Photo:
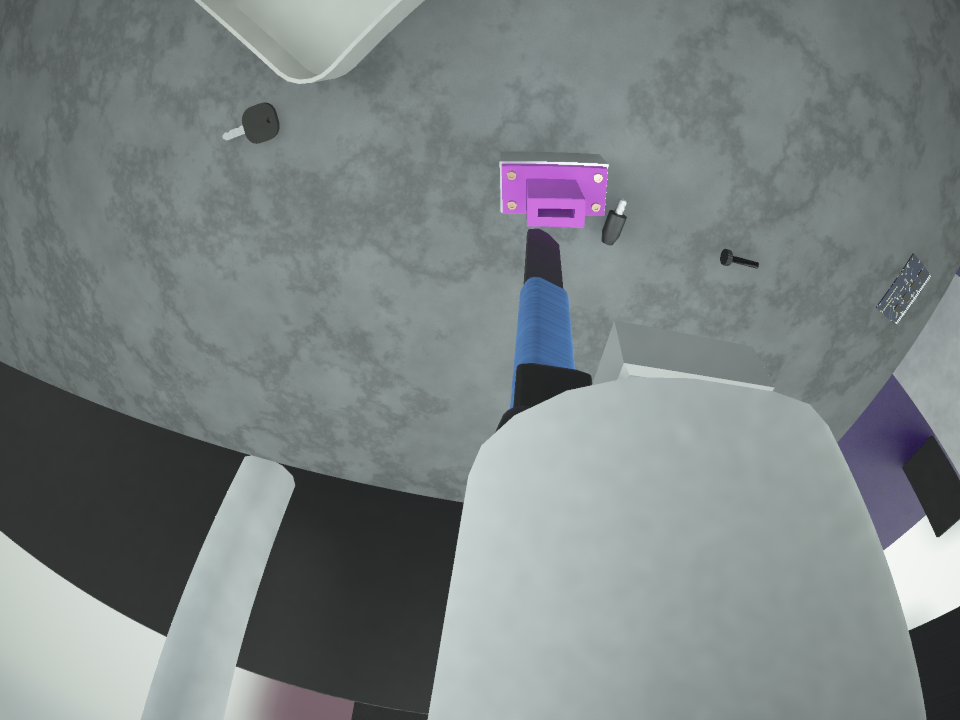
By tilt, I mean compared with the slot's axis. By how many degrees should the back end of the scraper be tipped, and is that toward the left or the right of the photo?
2°, toward the right.
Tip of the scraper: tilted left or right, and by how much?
Right by 2°
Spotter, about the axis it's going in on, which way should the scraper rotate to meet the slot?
Counterclockwise
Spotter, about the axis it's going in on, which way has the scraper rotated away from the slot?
Clockwise
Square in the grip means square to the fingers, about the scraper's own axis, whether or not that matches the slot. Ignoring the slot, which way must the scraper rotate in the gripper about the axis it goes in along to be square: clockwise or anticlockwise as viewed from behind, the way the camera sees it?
anticlockwise
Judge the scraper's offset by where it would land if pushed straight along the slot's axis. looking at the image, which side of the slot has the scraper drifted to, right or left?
left
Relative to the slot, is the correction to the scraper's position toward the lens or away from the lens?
Toward the lens
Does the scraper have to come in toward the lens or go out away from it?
in
